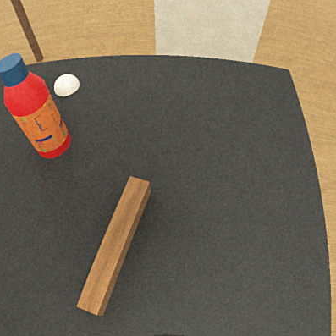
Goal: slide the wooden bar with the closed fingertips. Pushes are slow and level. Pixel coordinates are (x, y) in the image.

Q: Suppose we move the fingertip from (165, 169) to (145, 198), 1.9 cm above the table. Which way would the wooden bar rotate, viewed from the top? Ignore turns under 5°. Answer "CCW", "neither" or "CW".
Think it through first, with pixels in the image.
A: In the image, it goes mostly down.
The center of mass is at (115, 244).
The push's line passes through the center of mass.
Pushing down, through the center of mass, slides it with almost no turn.
Answer: neither
